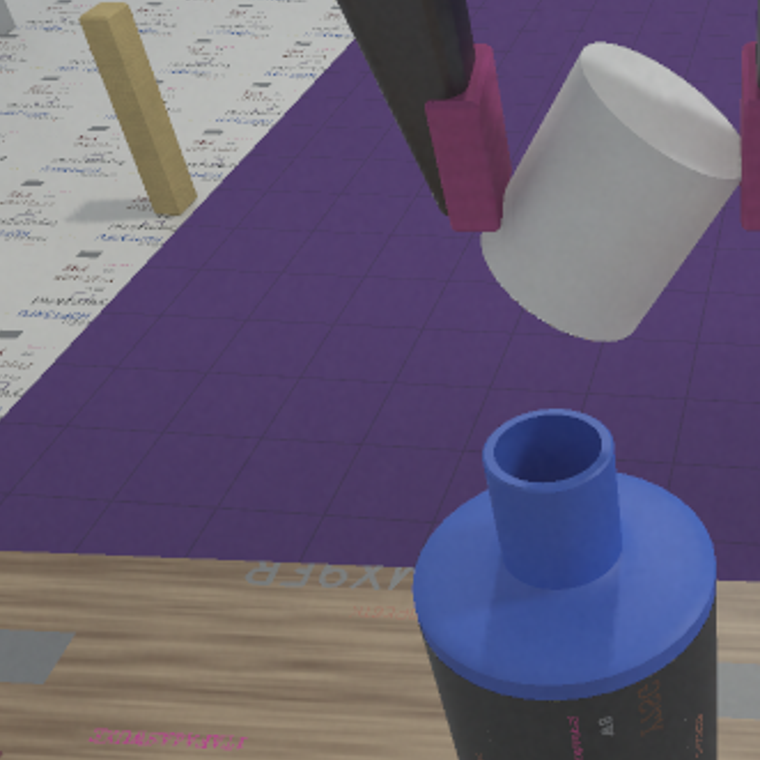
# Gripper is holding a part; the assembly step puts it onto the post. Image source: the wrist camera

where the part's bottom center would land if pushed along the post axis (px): (576, 410)
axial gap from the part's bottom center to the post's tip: 18.9 mm
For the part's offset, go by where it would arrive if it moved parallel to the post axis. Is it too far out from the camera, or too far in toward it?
Too far out from the camera, 6.9 mm.
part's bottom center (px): (561, 278)
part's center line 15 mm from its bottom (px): (626, 175)
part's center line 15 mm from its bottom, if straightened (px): (546, 152)
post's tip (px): (548, 447)
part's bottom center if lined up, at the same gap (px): (528, 314)
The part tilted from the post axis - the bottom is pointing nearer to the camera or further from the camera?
further
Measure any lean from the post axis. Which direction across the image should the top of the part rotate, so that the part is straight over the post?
Left
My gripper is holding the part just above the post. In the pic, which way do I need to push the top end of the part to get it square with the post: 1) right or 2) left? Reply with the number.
2
